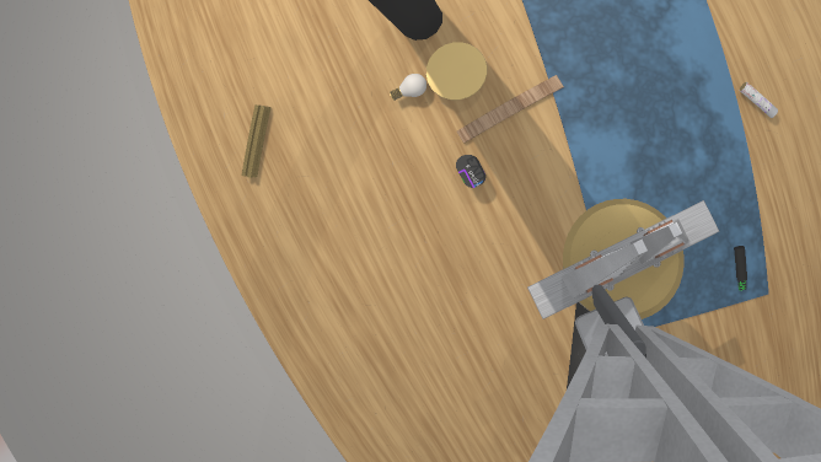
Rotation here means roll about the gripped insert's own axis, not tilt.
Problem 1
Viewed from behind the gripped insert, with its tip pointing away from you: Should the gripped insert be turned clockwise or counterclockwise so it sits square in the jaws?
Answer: clockwise
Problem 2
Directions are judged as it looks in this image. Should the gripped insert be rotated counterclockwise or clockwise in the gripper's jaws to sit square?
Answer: clockwise
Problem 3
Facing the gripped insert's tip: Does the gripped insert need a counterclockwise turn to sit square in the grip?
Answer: yes
